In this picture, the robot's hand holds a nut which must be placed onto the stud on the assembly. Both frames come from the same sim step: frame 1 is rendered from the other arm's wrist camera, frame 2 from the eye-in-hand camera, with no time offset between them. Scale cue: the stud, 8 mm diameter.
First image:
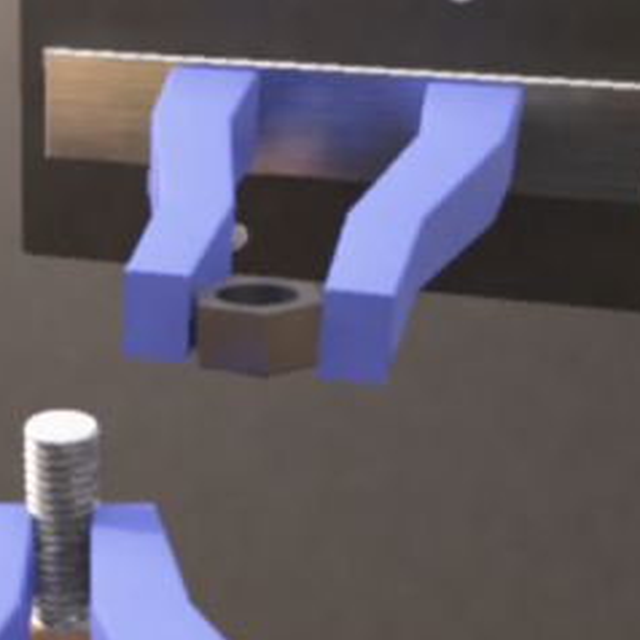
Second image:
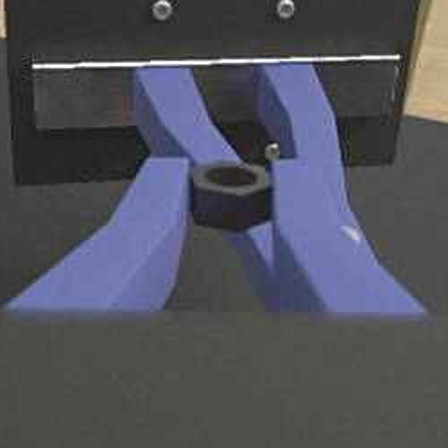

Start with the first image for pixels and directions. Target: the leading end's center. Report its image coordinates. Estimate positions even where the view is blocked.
(256, 356)

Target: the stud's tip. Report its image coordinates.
(61, 424)

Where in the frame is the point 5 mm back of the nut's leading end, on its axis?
(256, 310)

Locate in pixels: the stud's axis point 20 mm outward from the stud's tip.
(59, 242)

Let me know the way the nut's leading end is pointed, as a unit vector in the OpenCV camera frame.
[0.03, 0.93, 0.37]

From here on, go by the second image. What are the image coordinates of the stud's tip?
(337, 233)

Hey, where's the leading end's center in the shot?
(228, 214)

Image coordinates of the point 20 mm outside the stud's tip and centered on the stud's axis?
(344, 125)

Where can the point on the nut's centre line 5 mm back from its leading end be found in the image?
(230, 186)

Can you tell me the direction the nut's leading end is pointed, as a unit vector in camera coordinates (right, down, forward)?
[-0.07, 0.94, 0.33]

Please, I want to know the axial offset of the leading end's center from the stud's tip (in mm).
6.5 mm

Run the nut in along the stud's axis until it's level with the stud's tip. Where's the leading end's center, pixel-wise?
(227, 250)

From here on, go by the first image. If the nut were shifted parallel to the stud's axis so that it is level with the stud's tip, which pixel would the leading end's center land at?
(253, 412)

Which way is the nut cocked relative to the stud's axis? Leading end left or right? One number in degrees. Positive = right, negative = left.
+1.7

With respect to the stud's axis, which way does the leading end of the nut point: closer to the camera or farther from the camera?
closer

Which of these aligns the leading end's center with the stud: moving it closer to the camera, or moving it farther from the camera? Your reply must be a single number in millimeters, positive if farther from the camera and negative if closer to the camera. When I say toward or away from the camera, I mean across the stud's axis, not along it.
-4.4

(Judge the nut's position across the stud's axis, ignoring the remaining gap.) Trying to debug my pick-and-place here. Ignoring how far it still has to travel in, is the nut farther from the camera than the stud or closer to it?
Farther

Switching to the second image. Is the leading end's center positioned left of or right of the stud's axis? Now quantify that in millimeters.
left, 18.8 mm

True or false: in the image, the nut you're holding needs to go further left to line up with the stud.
False
